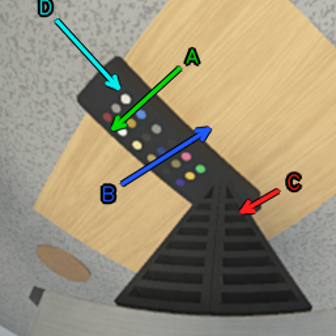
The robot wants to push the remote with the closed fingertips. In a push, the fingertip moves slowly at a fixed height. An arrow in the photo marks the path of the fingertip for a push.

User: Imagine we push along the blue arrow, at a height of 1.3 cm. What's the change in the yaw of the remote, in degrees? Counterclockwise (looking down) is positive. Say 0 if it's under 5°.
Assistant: -33
